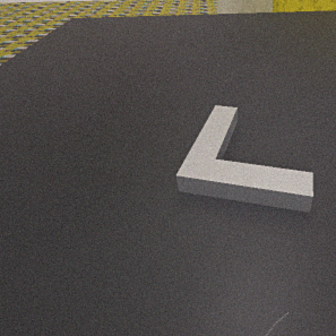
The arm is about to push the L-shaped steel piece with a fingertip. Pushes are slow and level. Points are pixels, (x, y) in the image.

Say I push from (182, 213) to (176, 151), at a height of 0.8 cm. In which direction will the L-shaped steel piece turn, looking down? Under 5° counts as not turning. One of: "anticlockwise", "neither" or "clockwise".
clockwise
